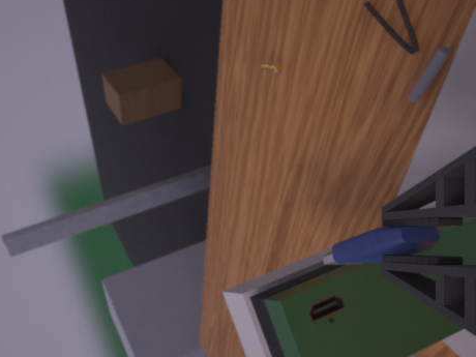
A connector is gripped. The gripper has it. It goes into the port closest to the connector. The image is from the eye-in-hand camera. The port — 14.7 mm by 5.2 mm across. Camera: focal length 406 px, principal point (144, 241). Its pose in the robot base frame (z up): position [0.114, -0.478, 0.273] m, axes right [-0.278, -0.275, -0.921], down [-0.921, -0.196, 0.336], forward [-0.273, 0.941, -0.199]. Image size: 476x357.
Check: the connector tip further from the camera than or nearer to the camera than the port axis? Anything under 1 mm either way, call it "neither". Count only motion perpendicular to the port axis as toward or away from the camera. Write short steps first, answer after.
Tip at (341, 258), port at (326, 307)
Gap along the axis ≈ 17.3 mm
Pushed straight in, it lands at (312, 259)
Its miss has a component of 13.5 px nearer to the camera
Scale that way ≈ 2.27 px/mm
Offset = 13.5 / 2.27 = 5.9 mm
Answer: nearer
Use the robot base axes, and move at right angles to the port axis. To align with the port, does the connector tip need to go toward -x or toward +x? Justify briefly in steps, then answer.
Move toward the bottom of the picture ≈ 18.8 mm, along [-0.88, -0.27, 0.39]
Move further from the camera ≈ 6.0 mm, along [-0.37, -0.11, -0.92]
x: 18.8 × -0.88 + 6.0 × -0.37 = -18.8 mm
Answer: -x
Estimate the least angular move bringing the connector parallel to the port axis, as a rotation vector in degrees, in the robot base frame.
[0, 0, -9]
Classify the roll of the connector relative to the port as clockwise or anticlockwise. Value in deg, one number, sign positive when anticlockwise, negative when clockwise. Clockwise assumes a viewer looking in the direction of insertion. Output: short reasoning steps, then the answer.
Across its tip, its midline runs from (340, 252) to (341, 264)
Matched to the port, that would run from (338, 252) to (343, 263)
So it's rolled about 20° clockwise
Answer: -20
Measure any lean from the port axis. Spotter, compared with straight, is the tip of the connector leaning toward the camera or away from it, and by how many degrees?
Away from the camera, 4°
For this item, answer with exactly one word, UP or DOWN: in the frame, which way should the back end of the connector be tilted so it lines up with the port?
DOWN
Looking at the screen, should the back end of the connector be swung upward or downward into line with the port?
downward
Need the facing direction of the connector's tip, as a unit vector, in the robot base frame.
[-0.43, 0.90, -0.01]
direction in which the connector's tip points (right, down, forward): [-0.12, 0.22, 0.97]
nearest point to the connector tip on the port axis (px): (356, 311)
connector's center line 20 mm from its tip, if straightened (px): (383, 255)
